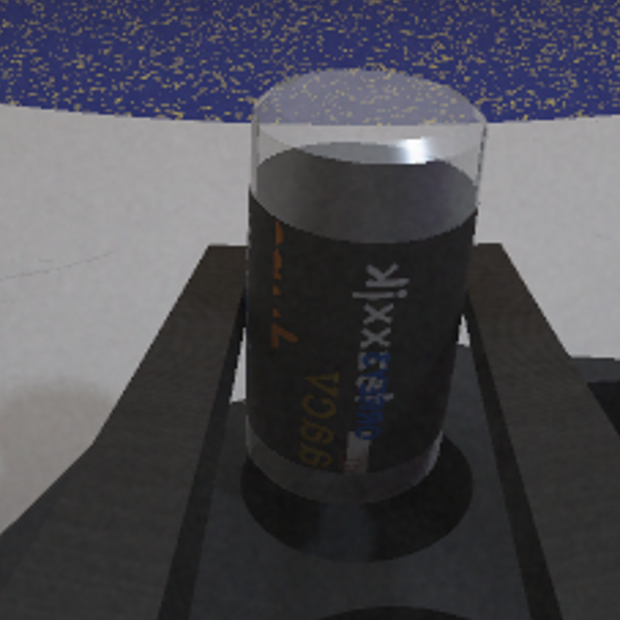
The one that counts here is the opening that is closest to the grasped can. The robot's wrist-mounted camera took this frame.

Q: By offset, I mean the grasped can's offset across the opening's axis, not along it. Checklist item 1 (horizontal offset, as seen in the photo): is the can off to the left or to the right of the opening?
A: Left

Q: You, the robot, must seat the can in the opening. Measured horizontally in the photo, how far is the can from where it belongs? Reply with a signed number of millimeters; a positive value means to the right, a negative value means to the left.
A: -2 mm

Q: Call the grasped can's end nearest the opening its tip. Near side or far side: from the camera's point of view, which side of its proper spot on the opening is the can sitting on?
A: Far side

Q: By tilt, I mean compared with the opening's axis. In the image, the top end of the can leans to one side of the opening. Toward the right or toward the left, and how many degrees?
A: Toward the right, 3°

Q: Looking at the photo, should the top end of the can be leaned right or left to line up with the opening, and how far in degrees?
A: Left, 3°
